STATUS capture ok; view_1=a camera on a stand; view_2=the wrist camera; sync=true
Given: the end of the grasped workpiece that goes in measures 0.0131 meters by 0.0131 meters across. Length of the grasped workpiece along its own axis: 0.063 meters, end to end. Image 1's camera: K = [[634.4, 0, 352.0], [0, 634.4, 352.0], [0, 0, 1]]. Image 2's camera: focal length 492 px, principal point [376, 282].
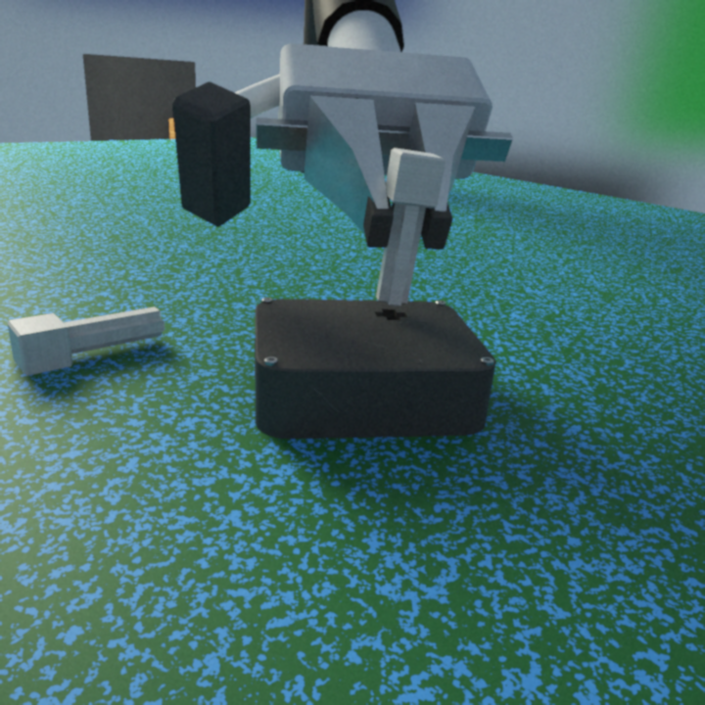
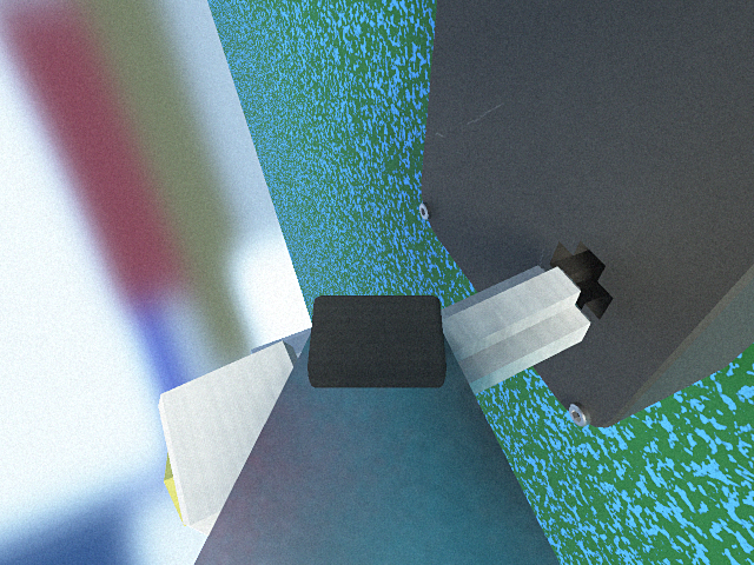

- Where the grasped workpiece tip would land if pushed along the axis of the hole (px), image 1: [390, 312]
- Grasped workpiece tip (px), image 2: [564, 300]
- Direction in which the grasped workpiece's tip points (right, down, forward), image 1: [-0.15, 0.92, 0.37]
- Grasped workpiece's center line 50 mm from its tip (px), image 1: [412, 186]
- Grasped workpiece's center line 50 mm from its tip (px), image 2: [283, 435]
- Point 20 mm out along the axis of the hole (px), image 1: [395, 270]
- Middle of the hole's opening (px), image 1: [391, 314]

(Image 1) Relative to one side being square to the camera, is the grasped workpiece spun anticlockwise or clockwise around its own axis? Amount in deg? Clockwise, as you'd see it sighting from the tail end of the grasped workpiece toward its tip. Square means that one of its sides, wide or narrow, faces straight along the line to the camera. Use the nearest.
Anticlockwise, 15°
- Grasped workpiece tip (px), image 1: [391, 301]

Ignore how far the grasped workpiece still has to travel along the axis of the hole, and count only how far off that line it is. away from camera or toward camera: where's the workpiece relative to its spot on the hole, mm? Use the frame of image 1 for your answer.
away from camera, 2.4 mm

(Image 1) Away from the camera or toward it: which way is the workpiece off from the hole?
away
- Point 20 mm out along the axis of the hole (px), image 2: [479, 320]
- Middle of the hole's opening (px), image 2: [579, 279]
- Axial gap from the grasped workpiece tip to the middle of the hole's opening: 5.1 mm
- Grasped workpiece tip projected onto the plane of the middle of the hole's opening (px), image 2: [588, 290]

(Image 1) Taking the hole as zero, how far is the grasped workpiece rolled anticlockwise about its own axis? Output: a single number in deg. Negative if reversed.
0

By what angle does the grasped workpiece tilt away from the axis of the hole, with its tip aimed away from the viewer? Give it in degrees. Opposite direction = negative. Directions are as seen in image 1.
-2

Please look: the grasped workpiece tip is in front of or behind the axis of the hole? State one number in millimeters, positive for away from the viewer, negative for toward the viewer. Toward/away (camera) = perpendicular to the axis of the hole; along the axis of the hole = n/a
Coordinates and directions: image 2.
-1.0

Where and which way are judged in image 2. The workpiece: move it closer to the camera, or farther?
Farther
